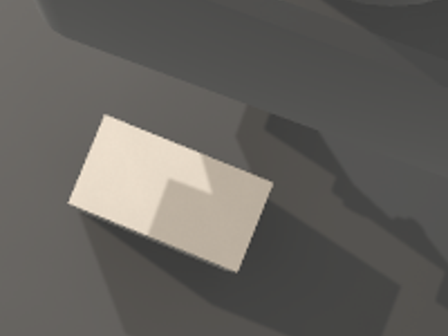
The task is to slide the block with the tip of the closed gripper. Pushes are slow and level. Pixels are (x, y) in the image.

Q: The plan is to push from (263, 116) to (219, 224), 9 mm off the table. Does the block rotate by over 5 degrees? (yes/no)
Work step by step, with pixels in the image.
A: In the image, it goes mostly down.
The center of mass is at (169, 197).
The push's line passes right of the center of mass.
Pushing down, right of the center of mass, turns it clockwise.
Answer: yes
